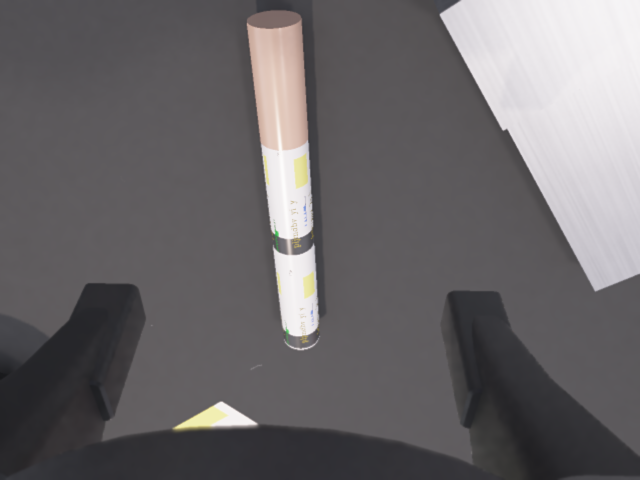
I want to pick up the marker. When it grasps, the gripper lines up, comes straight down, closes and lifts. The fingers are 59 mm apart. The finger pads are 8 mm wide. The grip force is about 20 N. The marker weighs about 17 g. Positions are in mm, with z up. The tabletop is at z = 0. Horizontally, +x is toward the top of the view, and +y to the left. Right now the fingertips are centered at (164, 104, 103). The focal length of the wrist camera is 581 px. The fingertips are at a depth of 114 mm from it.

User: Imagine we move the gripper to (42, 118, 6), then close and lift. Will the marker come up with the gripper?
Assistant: No.

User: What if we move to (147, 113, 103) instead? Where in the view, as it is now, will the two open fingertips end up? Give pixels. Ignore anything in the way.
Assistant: (120, 357) and (394, 363)

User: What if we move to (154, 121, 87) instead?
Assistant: (93, 282) and (352, 288)
